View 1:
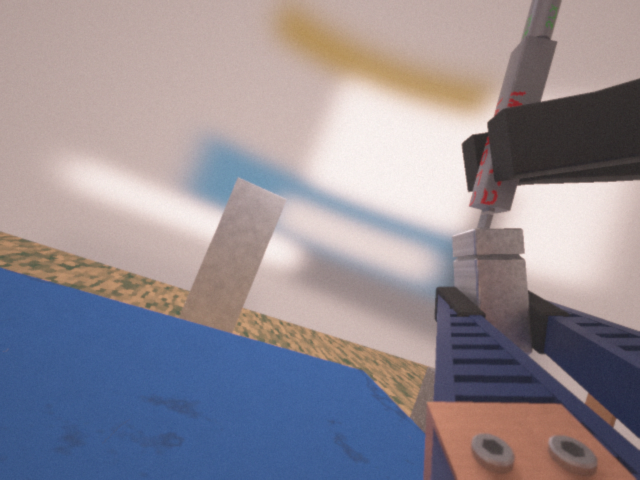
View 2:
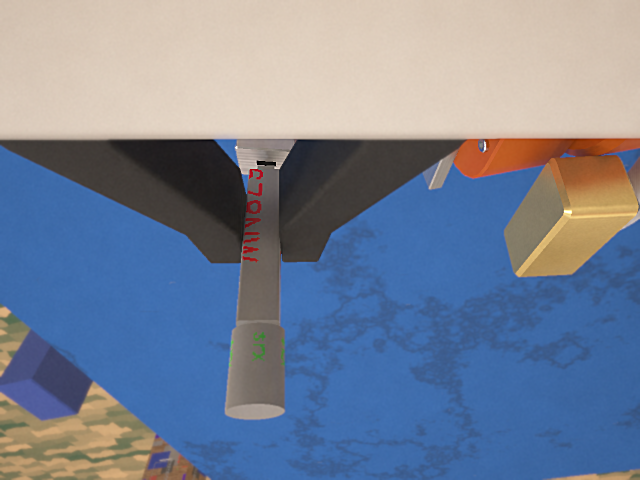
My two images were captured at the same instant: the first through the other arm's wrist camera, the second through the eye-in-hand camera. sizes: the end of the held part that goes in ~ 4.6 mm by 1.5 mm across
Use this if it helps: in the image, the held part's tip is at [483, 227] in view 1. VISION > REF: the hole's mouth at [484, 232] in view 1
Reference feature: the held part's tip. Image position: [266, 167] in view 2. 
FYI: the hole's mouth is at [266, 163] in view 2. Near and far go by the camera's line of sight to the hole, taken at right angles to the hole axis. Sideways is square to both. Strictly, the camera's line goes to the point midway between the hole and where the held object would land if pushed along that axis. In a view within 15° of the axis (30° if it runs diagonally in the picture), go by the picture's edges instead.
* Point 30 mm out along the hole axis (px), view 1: [477, 128]
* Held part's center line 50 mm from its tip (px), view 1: [532, 51]
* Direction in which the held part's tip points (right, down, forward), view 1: [-0.26, 0.97, 0.02]
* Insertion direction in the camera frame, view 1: [0.01, 0.99, -0.10]
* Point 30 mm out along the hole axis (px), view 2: [252, 265]
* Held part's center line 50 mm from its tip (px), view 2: [258, 327]
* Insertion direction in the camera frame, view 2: [0.06, -0.89, 0.46]
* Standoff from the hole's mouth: 1.1 mm
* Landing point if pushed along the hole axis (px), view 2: [266, 164]
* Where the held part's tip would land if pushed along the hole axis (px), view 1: [483, 232]

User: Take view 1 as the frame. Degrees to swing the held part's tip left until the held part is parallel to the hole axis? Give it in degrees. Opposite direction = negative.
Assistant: -16.9

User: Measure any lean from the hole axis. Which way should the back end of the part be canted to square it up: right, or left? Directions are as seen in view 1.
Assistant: It should be canted left.
